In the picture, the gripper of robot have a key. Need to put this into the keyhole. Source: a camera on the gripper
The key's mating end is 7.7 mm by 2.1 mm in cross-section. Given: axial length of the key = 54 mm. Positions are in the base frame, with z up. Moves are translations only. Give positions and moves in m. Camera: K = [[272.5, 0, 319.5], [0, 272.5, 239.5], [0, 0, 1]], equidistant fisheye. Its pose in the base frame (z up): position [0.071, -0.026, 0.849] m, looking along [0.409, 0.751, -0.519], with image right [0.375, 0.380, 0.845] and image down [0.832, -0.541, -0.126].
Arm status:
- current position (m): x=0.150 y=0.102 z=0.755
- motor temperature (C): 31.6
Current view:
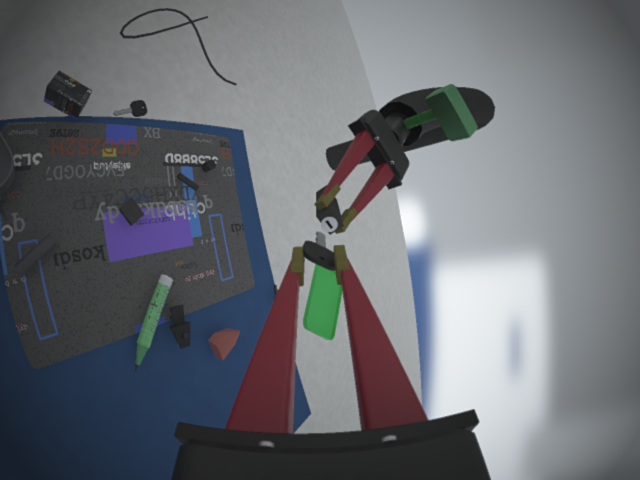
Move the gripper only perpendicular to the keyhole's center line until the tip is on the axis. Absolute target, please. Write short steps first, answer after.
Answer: Now at x=0.150 y=0.102 z=0.755
Move by x=0.000 y=0.003 z=0.007
x: 0.150 + 0.000 = 0.150
y: 0.102 + 0.003 = 0.105
z: 0.755 + 0.007 = 0.762
Answer: x=0.150 y=0.105 z=0.762
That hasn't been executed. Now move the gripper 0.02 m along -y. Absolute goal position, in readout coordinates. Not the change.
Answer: x=0.150 y=0.082 z=0.755
